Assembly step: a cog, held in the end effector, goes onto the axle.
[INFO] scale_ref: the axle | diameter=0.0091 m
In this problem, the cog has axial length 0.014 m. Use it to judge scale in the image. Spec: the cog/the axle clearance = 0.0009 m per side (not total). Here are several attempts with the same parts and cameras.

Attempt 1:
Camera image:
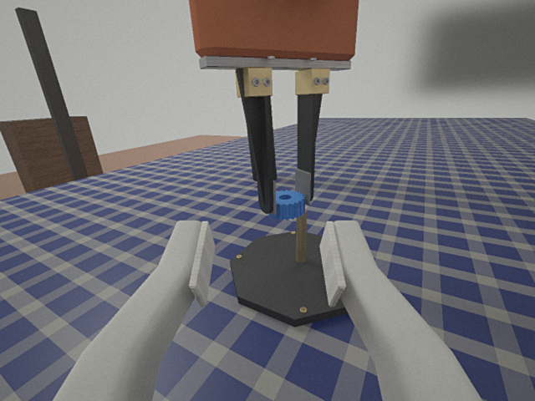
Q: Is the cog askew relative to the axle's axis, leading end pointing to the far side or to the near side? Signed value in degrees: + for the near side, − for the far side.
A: -1
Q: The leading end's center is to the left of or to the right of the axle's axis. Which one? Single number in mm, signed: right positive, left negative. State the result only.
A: -13.5
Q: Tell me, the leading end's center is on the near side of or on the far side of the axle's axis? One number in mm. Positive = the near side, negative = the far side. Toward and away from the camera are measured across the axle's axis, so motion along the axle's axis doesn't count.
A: 3.7
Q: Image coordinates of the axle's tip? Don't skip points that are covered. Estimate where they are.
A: (301, 210)
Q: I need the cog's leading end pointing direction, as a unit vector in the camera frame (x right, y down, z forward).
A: [0.07, 0.92, 0.39]
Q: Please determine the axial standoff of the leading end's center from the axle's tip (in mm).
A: 0.7 mm

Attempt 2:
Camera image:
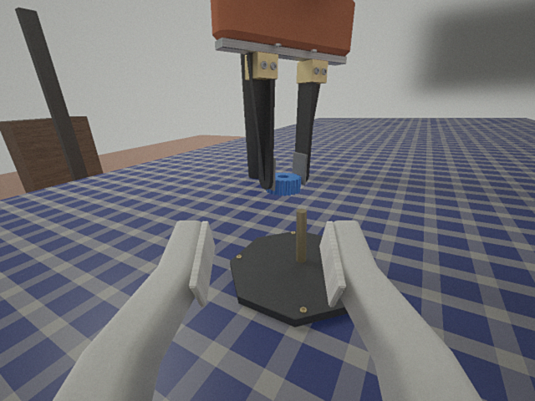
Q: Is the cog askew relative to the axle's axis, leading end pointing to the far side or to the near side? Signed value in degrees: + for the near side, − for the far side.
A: 2
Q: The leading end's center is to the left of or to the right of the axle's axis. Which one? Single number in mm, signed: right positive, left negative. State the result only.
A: -16.7
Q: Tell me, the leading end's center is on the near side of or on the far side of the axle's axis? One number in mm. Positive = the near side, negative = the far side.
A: -21.3
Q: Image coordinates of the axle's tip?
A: (301, 210)
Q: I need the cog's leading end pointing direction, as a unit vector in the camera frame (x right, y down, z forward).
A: [-0.01, 0.94, 0.34]
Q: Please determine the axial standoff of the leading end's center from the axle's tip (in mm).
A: 11.2 mm

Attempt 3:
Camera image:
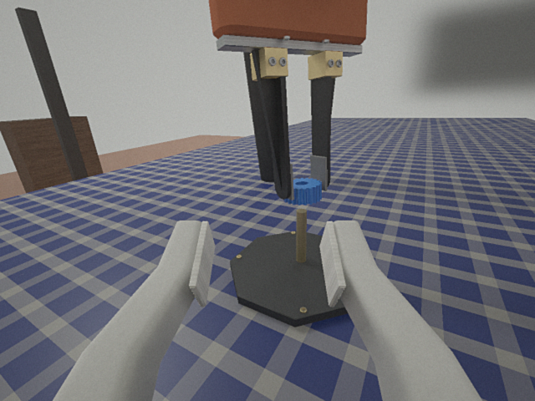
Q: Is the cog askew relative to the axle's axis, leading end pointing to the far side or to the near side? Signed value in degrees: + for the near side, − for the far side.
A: 2
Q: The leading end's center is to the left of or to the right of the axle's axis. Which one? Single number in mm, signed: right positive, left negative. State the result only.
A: 0.6
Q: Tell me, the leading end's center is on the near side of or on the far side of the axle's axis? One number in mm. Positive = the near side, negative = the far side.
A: 1.3
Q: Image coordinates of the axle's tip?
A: (301, 210)
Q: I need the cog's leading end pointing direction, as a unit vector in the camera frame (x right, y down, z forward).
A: [0.09, 0.94, 0.34]
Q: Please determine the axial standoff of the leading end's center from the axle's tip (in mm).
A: 11.9 mm

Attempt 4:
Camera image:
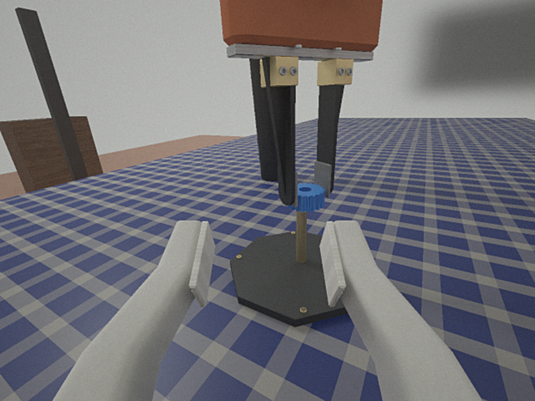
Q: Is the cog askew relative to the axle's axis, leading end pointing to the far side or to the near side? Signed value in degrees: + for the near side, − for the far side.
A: -1
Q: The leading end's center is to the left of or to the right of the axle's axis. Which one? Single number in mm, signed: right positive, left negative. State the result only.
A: 3.0
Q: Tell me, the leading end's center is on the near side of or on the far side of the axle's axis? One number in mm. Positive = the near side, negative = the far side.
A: 0.2
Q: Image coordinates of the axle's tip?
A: (301, 210)
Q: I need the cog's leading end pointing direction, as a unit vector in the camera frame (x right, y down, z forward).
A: [0.05, 0.92, 0.39]
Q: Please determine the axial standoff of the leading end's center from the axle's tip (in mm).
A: 6.4 mm

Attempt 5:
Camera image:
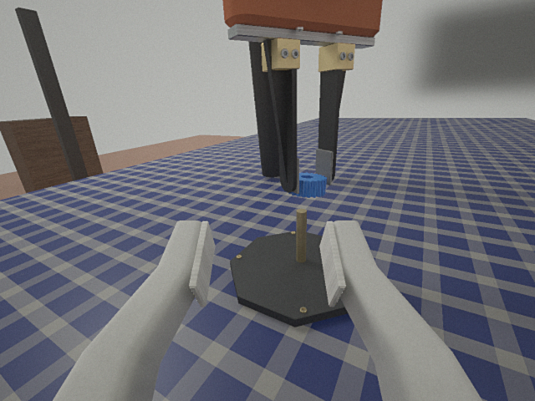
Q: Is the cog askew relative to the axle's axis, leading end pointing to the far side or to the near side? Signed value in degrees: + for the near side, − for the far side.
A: 4
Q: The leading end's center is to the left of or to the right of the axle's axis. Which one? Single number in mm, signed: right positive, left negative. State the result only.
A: 3.5
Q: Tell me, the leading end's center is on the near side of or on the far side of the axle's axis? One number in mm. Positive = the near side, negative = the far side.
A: -2.2
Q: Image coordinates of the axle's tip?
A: (301, 210)
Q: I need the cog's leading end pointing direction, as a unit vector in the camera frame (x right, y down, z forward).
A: [-0.02, 0.95, 0.32]
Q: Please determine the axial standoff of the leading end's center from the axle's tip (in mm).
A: 16.4 mm

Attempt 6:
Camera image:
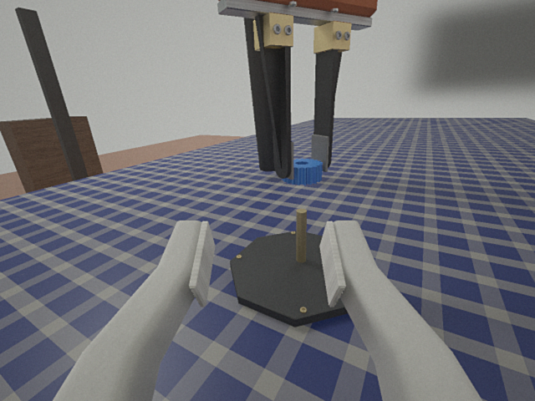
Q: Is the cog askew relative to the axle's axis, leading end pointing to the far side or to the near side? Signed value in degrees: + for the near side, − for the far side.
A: 0
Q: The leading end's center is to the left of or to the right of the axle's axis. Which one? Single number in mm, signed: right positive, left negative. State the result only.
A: 0.0
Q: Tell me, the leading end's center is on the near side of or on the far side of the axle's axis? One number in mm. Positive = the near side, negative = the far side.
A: 0.0
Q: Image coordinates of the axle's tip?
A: (301, 210)
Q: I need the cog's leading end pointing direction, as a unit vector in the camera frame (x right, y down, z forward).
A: [0.04, 0.93, 0.37]
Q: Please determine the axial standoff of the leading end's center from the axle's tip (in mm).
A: 28.9 mm
